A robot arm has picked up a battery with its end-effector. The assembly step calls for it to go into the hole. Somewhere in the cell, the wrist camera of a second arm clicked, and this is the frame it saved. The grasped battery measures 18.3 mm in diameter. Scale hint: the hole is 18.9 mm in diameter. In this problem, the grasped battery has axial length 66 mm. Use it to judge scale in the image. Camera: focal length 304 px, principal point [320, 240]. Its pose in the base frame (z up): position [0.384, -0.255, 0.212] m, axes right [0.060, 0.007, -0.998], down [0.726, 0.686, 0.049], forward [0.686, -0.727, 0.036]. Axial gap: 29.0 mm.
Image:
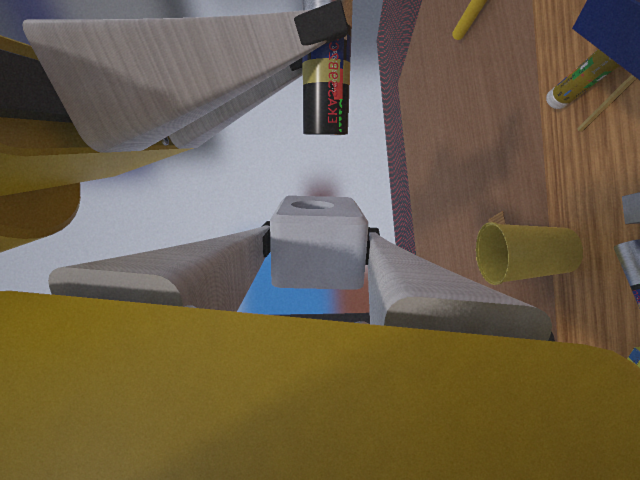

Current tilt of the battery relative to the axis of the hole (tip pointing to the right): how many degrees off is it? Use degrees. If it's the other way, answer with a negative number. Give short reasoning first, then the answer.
Tip at [325, 134]
30 mm back along its center line: [326, 50]
If it were straight, that would be at [328, 51]
The difference has a component of 1.6 px to the left
At about 2.64 px/mm, that's 1.6 / 2.64 = 0.6 mm
Its rear end leans asin(0.6 / 30) = 1° that way, so its tip points to the right
Final answer: 1

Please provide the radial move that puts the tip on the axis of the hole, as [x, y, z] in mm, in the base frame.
[-0.4, -0.1, 4.6]

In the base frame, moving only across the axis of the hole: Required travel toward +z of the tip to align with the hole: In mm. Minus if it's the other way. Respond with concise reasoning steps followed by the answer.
Move to the right ≈ -4.6 mm, along [0.09, 0.02, -1.00]
Move further from the camera ≈ 0.0 mm, along [0.43, -0.90, 0.02]
z: -4.6 × -1.0 + 0.0 × 0.02 = 4.6 mm
Final answer: 4.6

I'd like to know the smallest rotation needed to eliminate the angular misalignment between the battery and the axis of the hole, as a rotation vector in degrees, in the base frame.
[0, -1, 0]

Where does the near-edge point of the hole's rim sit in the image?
[312, 209]

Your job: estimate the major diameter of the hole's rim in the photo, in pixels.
43 px

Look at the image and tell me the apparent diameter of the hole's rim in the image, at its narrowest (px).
8 px

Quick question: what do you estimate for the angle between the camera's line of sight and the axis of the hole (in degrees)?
79°

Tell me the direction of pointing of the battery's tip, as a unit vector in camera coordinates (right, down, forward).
[-0.01, 0.95, 0.31]

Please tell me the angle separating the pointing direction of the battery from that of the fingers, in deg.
109°

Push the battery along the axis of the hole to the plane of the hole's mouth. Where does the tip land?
[323, 204]
